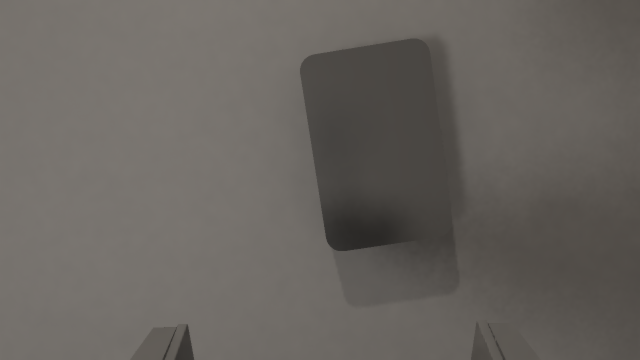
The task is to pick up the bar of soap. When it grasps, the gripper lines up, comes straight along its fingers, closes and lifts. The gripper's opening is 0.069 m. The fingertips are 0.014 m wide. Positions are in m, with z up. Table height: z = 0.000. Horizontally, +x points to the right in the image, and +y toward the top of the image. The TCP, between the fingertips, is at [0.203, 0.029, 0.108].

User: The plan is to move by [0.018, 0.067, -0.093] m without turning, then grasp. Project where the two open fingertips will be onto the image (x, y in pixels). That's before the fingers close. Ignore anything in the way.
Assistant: [291, 98] and [455, 94]

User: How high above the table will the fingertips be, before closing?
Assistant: 0.015 m

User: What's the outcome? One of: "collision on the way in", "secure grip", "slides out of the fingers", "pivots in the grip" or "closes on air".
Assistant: secure grip
